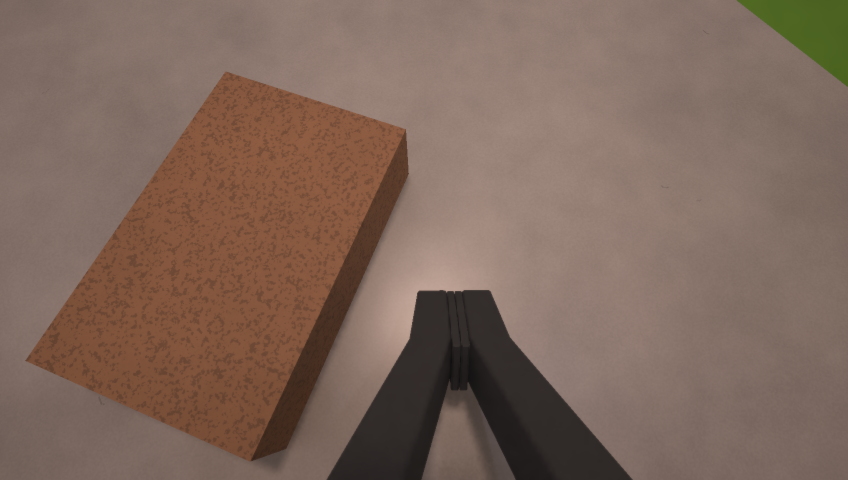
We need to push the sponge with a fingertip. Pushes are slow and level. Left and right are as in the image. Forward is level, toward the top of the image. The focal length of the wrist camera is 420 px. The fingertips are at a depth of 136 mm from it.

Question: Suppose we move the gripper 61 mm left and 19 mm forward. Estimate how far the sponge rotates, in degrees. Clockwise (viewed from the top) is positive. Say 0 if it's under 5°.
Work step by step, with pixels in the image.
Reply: The push goes from (453, 311) to (272, 255).
In the image, it goes mostly left.
The center of mass is at (254, 249).
The push's line passes through the center of mass.
Pushing left, through the center of mass, slides it with almost no turn.
Answer: 0
